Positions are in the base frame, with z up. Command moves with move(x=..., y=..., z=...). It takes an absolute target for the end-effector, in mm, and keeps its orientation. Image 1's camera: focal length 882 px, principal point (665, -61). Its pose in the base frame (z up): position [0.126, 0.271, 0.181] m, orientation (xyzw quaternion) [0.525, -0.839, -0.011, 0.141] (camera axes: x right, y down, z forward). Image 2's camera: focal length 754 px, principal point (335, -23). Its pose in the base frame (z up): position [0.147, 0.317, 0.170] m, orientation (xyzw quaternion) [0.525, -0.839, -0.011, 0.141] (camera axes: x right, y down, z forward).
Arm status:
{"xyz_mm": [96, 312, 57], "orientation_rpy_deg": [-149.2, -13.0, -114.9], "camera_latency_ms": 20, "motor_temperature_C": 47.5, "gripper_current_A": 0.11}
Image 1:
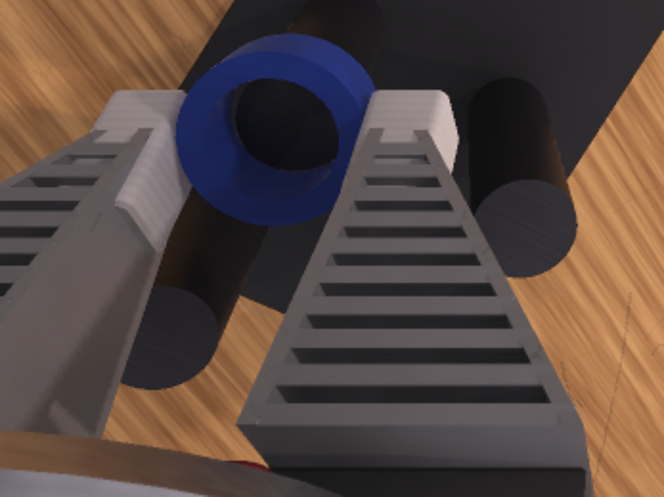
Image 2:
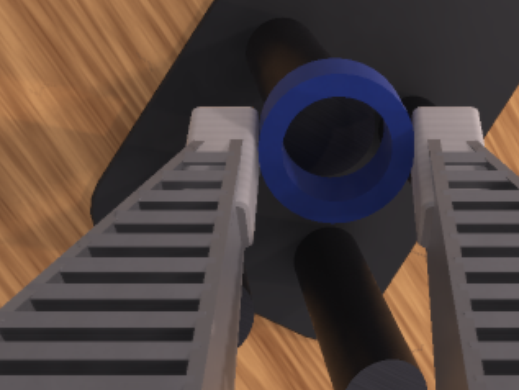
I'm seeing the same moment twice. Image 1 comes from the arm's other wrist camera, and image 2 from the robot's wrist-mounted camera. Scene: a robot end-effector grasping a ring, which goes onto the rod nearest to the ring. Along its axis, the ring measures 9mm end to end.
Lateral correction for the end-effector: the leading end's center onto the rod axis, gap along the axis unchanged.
move(x=95, y=313, z=57)
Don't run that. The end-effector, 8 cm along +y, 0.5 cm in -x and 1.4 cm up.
move(x=91, y=392, z=71)
